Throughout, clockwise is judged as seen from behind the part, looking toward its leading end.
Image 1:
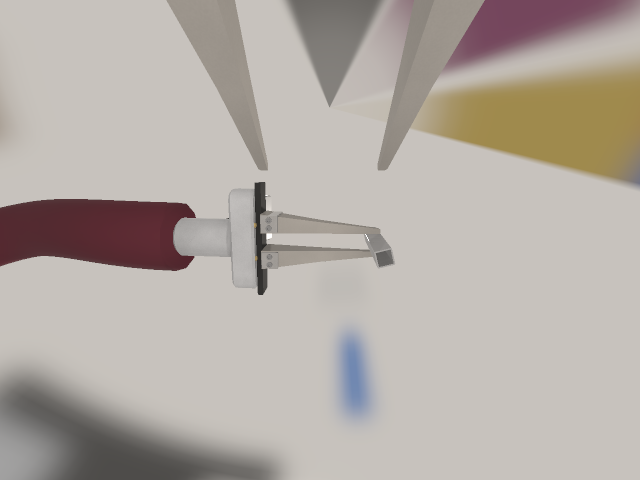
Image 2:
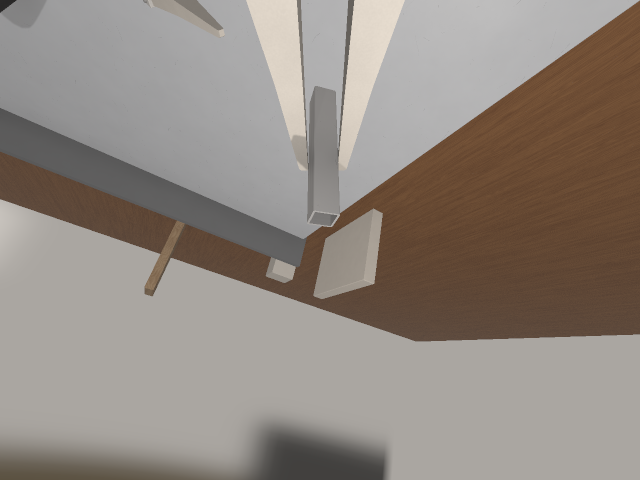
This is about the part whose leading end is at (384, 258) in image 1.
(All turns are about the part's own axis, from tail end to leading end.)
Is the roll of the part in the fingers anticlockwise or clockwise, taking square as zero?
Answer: clockwise
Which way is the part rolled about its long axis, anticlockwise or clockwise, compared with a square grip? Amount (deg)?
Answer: clockwise, 16°
